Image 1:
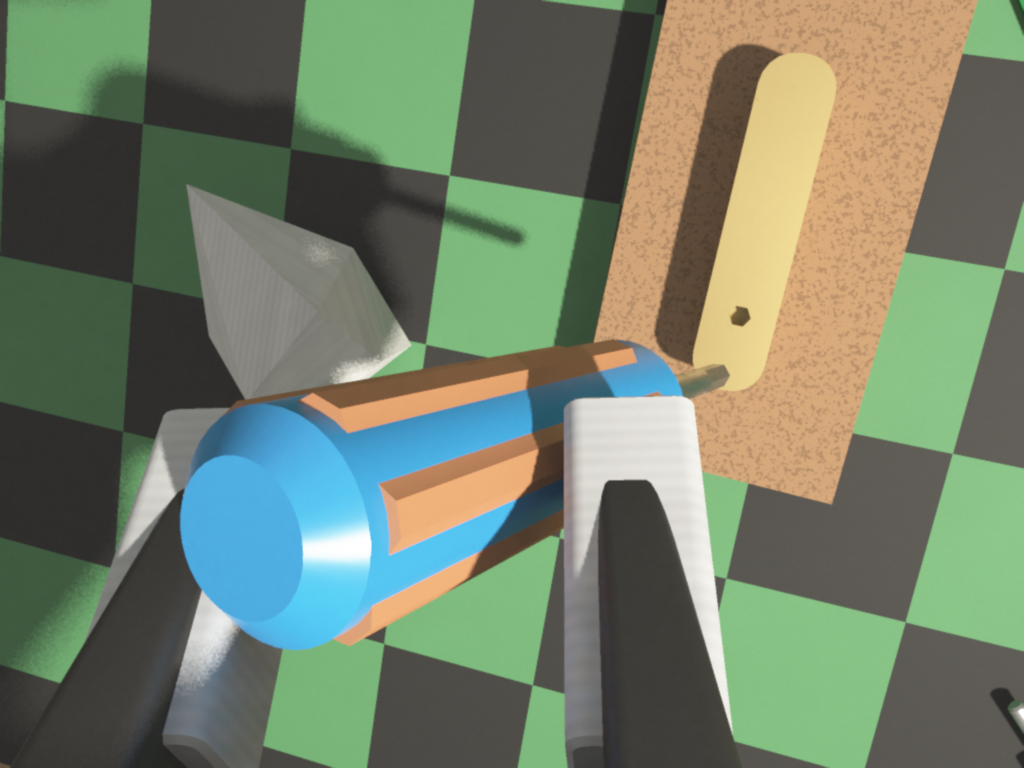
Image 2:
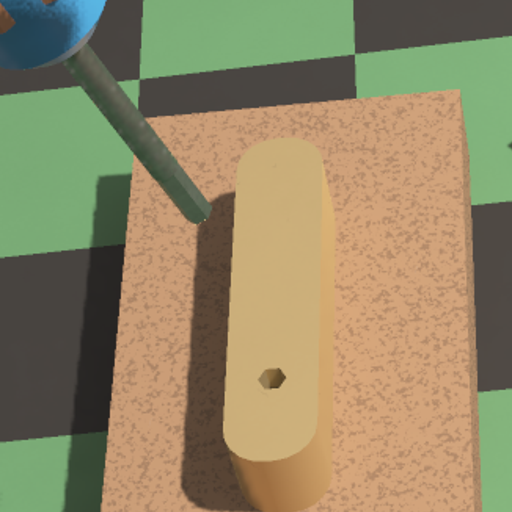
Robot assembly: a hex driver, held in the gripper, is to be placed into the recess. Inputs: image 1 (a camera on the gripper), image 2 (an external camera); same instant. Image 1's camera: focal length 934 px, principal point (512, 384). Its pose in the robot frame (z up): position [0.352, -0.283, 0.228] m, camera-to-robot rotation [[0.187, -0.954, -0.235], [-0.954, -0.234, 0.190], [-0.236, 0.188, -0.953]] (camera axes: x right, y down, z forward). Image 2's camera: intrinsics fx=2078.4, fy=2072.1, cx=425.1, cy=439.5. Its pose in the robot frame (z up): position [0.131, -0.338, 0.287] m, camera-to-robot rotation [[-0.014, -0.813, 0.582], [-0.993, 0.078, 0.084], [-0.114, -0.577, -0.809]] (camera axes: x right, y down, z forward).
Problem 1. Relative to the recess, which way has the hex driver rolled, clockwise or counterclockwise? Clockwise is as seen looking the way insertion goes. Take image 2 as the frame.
counterclockwise
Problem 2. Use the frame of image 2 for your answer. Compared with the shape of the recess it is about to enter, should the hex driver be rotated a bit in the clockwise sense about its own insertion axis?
Yes
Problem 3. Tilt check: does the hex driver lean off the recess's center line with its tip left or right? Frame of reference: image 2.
right
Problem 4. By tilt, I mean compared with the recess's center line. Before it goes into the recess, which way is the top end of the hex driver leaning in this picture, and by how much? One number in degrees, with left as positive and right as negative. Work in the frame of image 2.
16.1°
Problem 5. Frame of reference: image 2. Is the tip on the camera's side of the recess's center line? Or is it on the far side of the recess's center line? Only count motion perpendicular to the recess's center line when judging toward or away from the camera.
camera's side
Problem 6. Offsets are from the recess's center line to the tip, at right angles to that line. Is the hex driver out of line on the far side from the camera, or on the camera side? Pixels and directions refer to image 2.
On the camera side, 4.1 mm.
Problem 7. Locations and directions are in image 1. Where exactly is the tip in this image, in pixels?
(718, 374)
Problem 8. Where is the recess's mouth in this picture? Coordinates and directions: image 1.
(739, 316)
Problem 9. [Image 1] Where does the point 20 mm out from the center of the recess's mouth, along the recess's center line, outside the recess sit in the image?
(739, 329)
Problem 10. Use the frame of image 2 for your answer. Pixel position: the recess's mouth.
(272, 378)
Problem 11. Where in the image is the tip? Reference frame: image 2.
(200, 214)
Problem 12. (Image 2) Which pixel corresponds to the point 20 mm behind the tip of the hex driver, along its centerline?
(127, 121)
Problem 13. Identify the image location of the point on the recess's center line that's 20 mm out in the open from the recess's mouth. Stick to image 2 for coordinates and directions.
(248, 298)
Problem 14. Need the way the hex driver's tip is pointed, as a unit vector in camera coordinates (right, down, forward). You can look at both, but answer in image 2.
[0.39, 0.53, 0.75]
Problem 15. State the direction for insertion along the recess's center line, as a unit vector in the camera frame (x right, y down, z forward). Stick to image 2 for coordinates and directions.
[0.11, 0.58, 0.81]
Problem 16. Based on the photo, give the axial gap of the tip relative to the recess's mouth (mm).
44.3
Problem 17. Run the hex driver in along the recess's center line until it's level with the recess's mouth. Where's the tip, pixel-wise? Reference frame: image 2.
(258, 404)
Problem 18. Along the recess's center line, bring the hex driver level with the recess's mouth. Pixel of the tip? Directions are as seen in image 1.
(724, 336)
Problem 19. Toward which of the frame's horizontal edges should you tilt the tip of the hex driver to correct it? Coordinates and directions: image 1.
Toward the top edge
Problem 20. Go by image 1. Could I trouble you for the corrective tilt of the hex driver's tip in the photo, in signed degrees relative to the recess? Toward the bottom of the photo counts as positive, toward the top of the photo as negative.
-3.1°
